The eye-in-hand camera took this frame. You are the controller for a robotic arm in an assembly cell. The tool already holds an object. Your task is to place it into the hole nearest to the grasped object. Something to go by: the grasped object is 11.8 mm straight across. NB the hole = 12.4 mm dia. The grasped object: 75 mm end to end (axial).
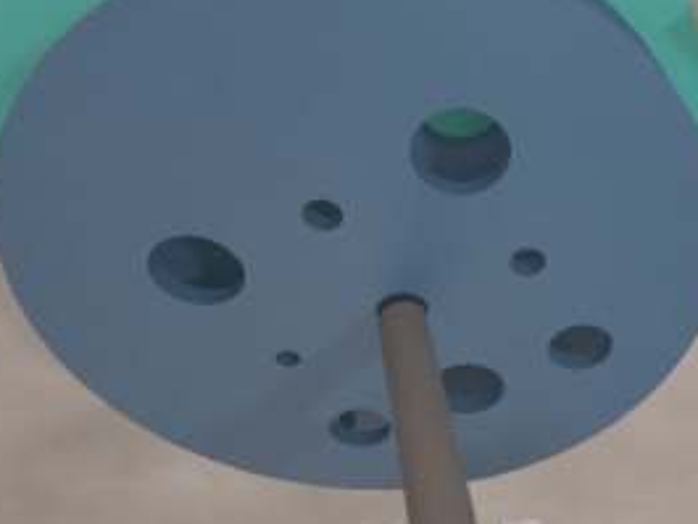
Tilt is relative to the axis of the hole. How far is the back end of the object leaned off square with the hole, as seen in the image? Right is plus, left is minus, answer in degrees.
12°

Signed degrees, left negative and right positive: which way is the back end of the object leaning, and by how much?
+12°
